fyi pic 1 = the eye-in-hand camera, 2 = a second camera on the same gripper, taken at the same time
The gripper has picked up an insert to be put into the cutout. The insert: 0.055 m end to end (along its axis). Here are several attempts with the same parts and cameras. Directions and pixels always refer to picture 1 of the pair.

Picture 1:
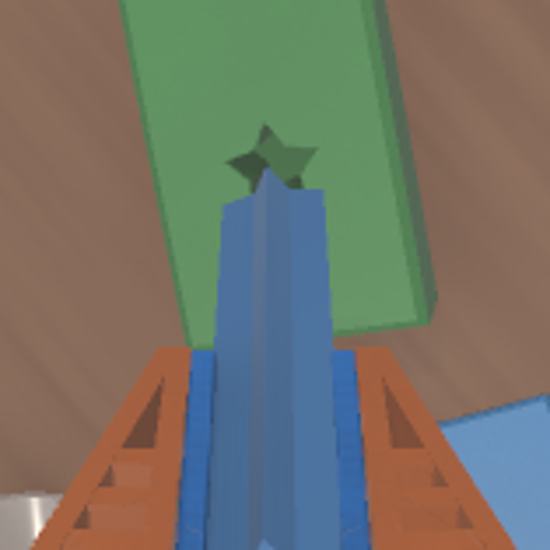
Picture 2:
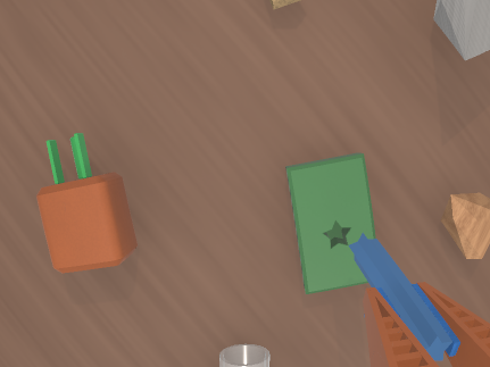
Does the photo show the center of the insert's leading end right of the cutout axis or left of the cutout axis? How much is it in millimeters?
5.2 mm right
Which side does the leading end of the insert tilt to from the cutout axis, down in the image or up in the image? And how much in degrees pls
17° up
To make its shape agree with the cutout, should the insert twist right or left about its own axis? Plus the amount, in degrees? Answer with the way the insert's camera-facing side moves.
2° left

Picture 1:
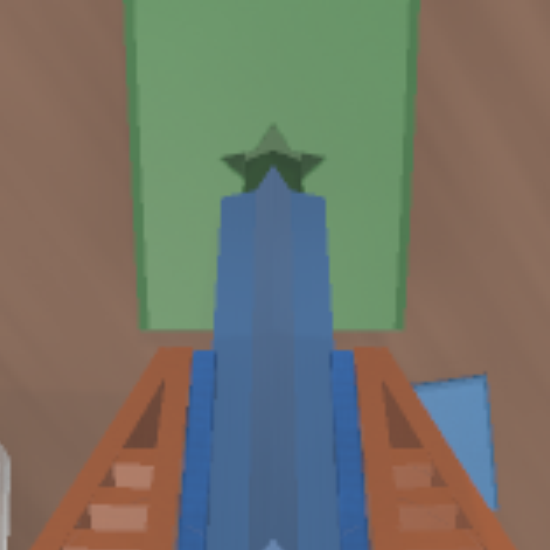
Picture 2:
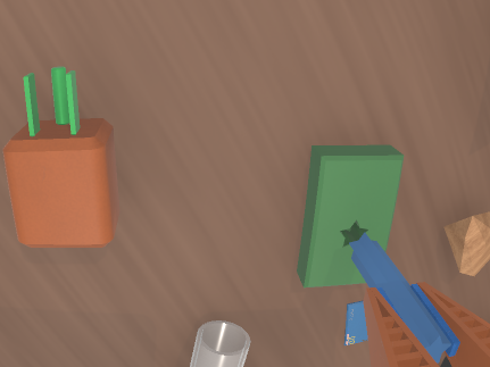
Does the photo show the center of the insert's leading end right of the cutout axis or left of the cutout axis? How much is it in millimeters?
0.0 mm
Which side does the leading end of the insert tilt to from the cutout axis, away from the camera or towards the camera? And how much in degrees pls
0°
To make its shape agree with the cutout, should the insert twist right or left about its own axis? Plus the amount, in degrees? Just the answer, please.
0°

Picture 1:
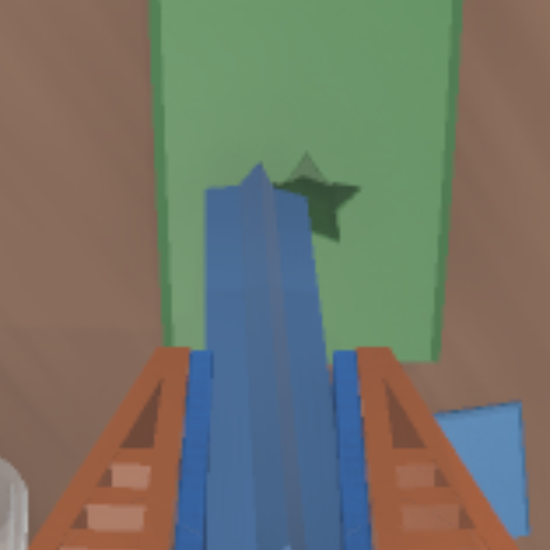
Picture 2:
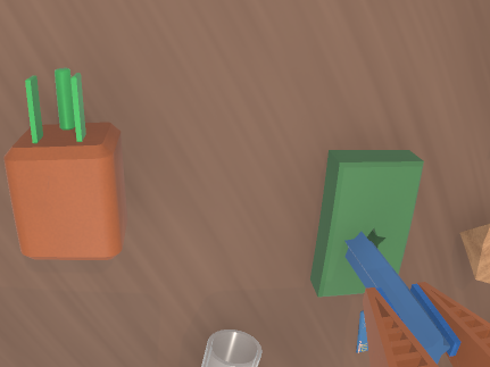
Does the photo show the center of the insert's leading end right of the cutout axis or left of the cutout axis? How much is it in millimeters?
5.4 mm left
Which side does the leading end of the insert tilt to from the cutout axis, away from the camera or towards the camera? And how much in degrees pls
0°
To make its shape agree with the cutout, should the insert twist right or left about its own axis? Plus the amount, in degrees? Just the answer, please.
7° left
